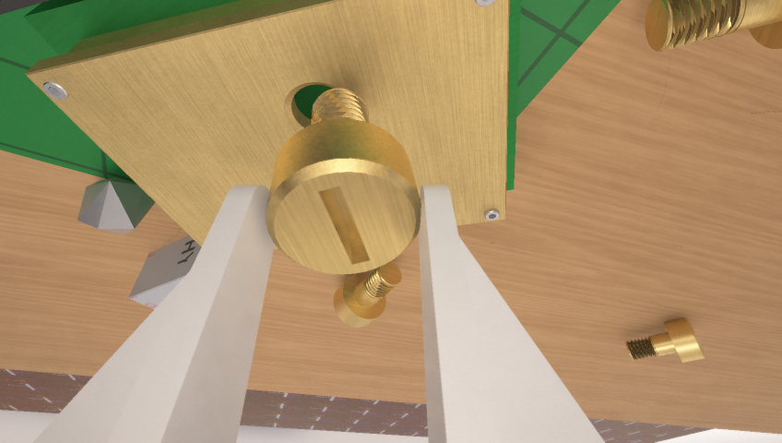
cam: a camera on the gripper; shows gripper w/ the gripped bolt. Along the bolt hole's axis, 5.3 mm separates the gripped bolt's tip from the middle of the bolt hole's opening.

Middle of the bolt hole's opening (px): x=320, y=114
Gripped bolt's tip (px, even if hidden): x=340, y=113
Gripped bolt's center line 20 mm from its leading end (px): x=342, y=153
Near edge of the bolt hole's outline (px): x=323, y=89
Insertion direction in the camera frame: [0.00, -0.77, 0.63]
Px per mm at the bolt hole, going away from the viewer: 2.8
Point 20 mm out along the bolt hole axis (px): x=311, y=160
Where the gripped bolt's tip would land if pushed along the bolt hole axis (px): x=341, y=102
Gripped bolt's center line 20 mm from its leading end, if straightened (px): x=333, y=162

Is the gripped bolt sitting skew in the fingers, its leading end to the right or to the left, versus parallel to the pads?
Left

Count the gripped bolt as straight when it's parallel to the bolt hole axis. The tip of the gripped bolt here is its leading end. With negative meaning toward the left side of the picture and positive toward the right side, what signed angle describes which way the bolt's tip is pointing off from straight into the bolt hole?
-5°

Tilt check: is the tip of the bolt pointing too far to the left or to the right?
left

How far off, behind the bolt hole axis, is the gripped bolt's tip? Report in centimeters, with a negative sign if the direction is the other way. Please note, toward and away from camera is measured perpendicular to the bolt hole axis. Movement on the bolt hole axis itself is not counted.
-0.6

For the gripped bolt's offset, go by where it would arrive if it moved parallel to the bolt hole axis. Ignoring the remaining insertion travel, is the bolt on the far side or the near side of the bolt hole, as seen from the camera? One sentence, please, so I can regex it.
It is on the near side.

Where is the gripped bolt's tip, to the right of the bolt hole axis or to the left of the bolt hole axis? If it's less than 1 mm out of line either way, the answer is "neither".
Right

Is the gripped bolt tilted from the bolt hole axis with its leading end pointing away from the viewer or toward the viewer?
Away

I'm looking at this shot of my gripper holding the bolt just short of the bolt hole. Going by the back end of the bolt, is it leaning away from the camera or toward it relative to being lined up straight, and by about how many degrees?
Toward the camera, 9°
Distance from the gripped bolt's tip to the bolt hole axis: 0.8 cm
